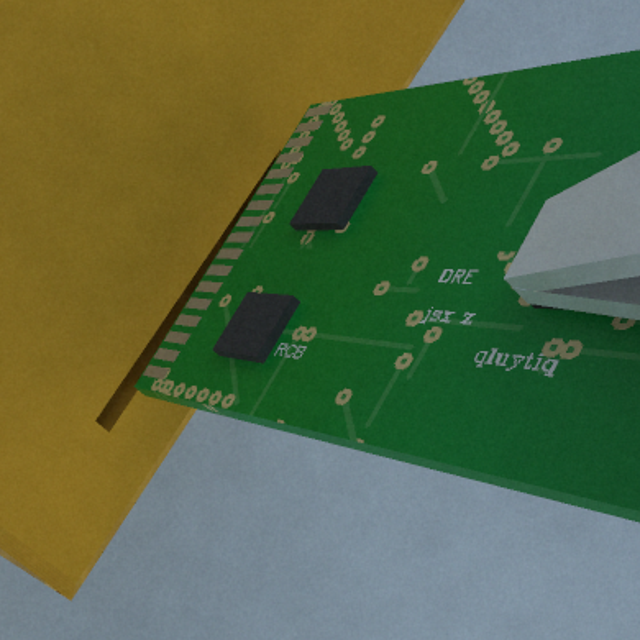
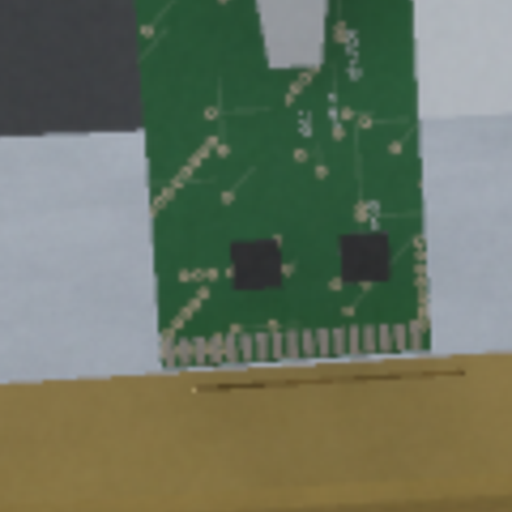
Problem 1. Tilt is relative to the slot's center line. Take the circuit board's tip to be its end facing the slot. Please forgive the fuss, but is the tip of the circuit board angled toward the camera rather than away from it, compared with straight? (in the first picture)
Yes
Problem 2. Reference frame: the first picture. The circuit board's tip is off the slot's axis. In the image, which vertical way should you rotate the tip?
Down
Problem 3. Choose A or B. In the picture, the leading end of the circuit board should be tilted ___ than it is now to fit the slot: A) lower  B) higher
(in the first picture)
A
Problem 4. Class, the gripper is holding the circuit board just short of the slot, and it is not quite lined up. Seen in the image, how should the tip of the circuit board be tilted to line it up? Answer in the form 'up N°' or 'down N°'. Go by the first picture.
down 2°
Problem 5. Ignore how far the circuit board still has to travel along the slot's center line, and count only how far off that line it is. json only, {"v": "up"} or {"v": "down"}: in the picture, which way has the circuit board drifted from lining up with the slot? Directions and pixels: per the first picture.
{"v": "up"}
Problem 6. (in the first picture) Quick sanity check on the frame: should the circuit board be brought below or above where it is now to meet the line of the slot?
Below
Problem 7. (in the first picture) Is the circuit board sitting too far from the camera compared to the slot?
Yes
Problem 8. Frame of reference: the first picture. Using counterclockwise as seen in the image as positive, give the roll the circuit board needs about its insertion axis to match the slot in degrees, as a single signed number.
-2
